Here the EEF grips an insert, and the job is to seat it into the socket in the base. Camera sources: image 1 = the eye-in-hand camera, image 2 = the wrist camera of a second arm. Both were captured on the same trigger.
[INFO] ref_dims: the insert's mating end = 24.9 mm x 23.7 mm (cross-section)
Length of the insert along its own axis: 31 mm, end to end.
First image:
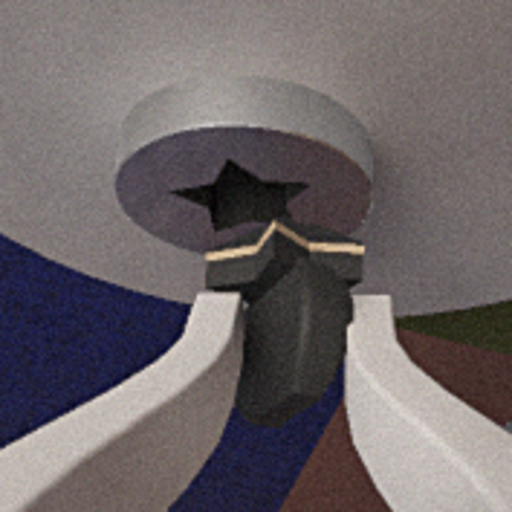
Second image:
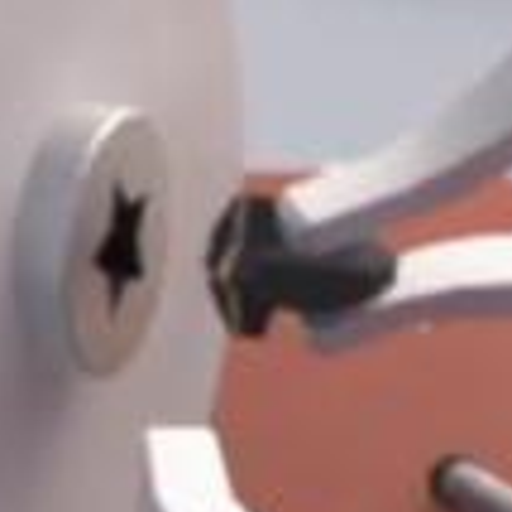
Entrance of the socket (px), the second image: [122, 246]
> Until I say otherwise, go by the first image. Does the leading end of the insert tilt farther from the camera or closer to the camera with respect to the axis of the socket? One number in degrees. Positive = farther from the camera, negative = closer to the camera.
0
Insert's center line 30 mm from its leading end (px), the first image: [284, 404]
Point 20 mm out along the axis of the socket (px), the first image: [238, 302]
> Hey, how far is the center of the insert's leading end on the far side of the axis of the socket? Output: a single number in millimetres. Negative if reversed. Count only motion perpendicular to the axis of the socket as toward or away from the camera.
-10.4
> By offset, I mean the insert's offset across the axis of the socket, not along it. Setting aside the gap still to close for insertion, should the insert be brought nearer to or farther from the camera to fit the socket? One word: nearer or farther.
farther
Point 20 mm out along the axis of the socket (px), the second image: [233, 259]
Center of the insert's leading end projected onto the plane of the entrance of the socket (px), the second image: [150, 249]
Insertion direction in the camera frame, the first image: [0.00, -0.89, 0.45]
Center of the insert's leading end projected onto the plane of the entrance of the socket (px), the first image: [291, 170]
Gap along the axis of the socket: 11.8 mm
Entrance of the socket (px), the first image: [244, 200]
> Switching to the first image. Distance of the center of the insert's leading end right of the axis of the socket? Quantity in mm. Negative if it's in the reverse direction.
7.9
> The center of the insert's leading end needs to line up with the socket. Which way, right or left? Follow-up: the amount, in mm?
Left, 7.9 mm
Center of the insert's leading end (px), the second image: [212, 257]
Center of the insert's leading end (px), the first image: [289, 231]
